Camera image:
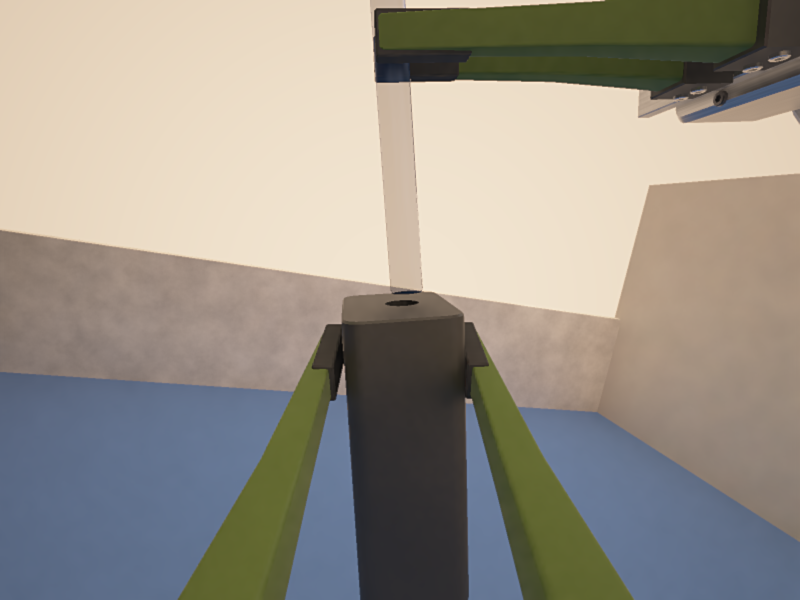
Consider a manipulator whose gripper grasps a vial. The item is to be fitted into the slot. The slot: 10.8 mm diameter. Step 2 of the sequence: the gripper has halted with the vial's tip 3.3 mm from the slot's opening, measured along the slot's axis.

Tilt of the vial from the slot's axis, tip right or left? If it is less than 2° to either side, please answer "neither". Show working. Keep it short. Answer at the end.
Tip at (406, 292)
50 mm back along its center line: (395, 123)
If it were straight, that would be at (400, 122)
The difference has a component of 4.3 px left
At about 3.43 px/mm, that's 4.3 / 3.43 = 1.3 mm
Its rear end leans asin(1.3 / 50) = 1° that way, so its tip points right
Final answer: neither
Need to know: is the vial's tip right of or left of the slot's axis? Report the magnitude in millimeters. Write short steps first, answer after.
Tip at (406, 292), slot at (401, 303)
Gap along the axis ≈ 3.3 mm
Pushed straight in, it lands at (407, 302)
Its miss has a component of 5.3 px right
Scale that way ≈ 3.21 px/mm
Offset = 5.3 / 3.21 = 1.7 mm
Final answer: right, 1.7 mm
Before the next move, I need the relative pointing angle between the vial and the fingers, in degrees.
91°
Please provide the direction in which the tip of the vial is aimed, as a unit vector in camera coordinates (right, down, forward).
[0.07, 0.99, 0.14]
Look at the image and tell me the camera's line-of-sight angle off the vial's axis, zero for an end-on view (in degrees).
83°
